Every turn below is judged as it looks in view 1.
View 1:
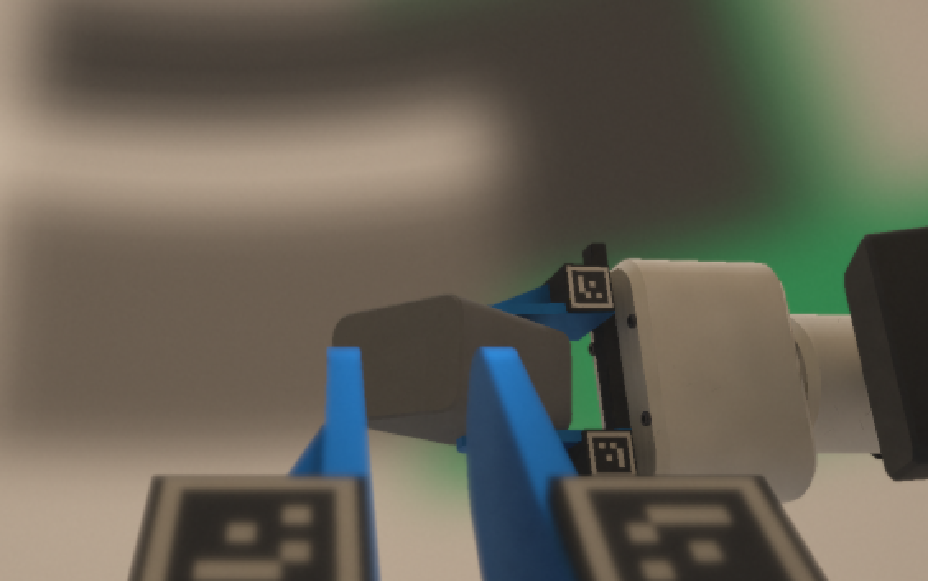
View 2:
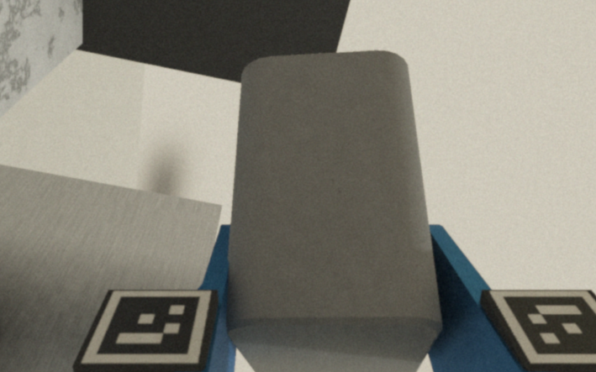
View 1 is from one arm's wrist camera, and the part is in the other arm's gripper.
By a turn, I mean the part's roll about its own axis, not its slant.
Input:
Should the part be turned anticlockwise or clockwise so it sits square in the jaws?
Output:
anticlockwise
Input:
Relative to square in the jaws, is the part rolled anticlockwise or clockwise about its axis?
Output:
clockwise
